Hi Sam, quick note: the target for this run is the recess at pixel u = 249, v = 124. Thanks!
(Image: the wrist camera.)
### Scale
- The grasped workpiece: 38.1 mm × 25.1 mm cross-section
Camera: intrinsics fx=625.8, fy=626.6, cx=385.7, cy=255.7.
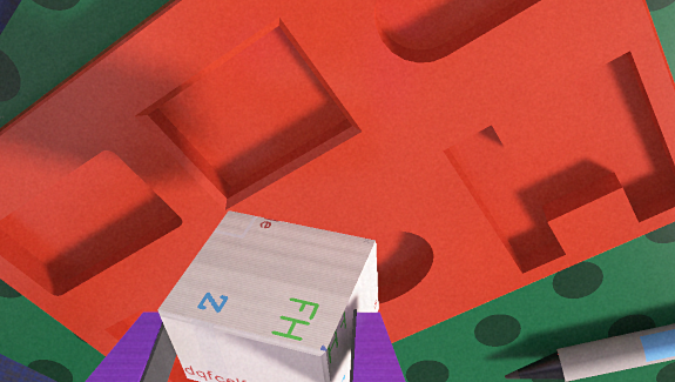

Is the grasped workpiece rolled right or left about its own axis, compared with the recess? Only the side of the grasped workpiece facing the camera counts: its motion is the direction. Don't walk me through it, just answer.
Right
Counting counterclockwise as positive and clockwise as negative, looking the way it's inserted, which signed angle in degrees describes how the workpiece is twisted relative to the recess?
-32°
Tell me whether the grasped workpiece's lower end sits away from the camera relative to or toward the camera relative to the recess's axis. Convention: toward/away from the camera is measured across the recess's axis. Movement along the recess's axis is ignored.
Away
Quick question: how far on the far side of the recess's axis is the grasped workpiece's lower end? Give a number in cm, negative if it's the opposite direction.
1.6
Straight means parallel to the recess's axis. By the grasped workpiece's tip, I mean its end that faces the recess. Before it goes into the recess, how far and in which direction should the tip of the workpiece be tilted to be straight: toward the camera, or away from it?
12° away from the camera
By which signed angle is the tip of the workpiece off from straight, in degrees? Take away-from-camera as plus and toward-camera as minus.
-12°
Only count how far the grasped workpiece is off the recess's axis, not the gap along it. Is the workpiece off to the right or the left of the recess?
It's off to the right.
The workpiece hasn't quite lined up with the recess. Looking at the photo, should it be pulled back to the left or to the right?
It should be pulled back to the left.
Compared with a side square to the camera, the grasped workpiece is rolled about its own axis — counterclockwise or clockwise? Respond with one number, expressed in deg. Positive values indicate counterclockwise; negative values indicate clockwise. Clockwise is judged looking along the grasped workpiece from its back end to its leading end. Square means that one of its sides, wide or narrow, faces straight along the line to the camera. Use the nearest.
25
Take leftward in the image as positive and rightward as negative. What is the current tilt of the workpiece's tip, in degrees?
-14°
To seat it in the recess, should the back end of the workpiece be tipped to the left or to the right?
right
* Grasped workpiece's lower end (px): (307, 258)
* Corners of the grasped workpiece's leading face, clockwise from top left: (234, 211), (373, 239), (376, 303), (250, 275)
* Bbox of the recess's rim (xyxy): [145, 28, 352, 202]
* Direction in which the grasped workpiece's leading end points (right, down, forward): [0.29, -0.69, 0.66]
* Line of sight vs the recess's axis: 30°
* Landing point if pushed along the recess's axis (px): (317, 192)
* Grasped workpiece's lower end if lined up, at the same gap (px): (227, 185)
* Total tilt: 18°
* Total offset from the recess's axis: 2.8 cm
